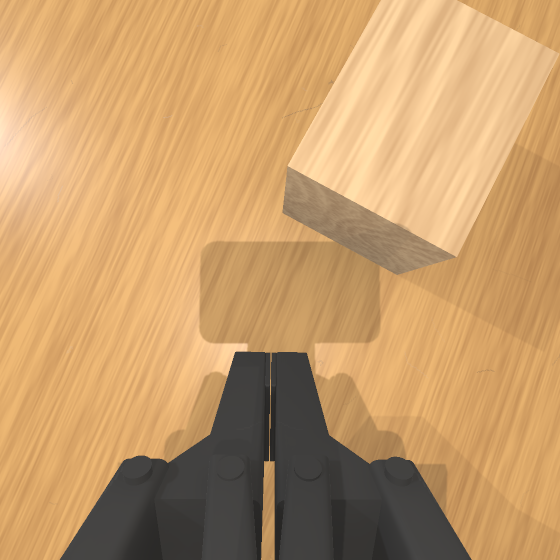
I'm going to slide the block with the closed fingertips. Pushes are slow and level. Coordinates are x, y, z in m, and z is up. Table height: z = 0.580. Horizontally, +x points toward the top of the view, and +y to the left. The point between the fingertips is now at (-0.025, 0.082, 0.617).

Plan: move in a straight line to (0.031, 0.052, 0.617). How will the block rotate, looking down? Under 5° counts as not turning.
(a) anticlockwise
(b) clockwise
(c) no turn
c
